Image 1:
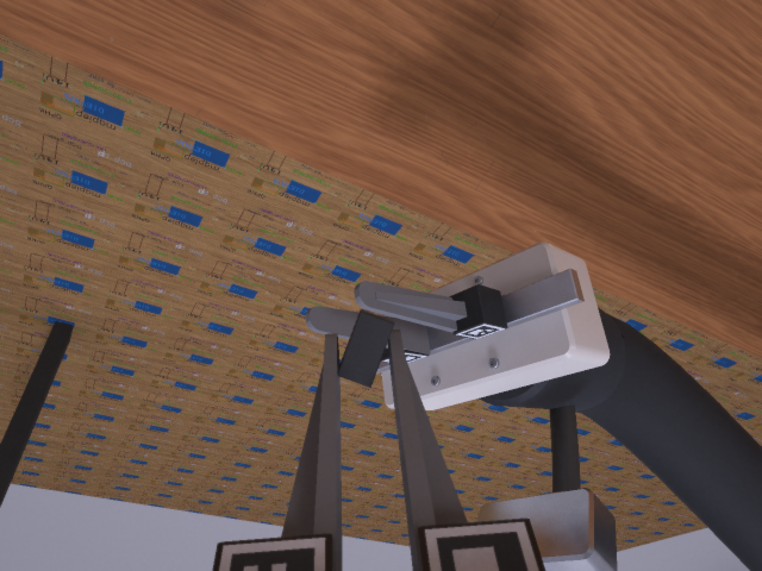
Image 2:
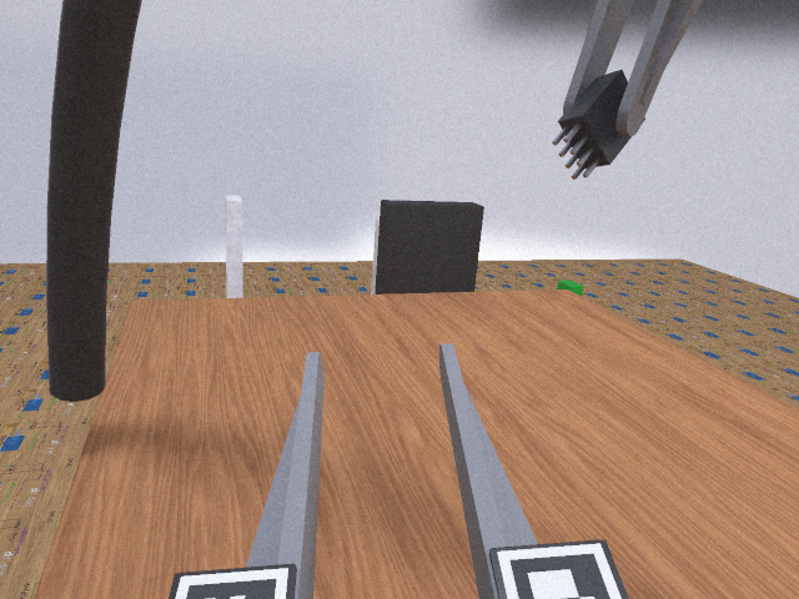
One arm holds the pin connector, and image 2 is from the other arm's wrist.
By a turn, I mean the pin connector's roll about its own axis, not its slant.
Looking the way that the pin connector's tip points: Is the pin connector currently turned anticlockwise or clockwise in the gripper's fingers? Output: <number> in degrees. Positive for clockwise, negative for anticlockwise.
24.0
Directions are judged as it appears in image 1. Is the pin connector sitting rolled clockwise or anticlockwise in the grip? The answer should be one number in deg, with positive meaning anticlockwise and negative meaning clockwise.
-24.0
